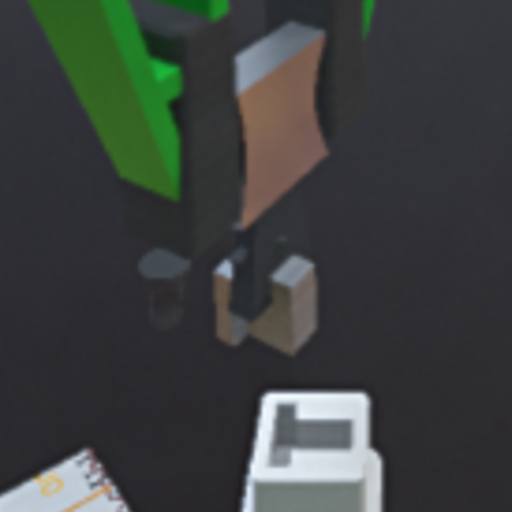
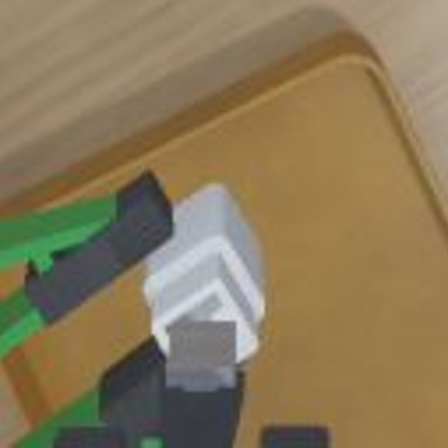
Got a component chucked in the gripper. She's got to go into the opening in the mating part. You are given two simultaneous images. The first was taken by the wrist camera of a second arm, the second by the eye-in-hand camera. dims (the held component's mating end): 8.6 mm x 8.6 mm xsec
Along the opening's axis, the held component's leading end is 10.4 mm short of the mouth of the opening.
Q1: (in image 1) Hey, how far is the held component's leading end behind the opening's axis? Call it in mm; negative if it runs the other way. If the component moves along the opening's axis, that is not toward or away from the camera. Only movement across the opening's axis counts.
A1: 3.0
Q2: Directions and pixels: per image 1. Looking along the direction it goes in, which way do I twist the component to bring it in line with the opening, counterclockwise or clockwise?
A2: Twist it 30.8° counterclockwise.
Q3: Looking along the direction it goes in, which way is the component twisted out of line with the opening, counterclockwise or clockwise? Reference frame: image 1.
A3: It's twisted 30.8° clockwise out of line.
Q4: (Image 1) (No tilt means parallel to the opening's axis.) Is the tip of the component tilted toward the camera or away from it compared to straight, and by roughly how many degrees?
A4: Away from the camera, 4.7°
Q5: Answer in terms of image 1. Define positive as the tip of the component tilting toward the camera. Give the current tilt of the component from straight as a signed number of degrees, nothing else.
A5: -4.7
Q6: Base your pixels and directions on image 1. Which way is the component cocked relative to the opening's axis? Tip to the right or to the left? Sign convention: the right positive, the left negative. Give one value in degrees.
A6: 0.7
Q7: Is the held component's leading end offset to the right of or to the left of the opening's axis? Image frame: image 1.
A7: left
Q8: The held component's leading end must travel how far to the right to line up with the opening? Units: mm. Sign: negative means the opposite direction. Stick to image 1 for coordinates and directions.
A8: 4.1
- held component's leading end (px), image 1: x=273, y=328
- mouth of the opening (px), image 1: x=312, y=434
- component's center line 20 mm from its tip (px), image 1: x=268, y=164
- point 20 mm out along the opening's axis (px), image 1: x=310, y=261
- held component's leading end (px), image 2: x=204, y=351
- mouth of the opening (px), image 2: x=204, y=336
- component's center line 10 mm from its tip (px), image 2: x=198, y=414
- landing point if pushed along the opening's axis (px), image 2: x=204, y=299
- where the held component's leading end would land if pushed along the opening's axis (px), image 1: x=274, y=416
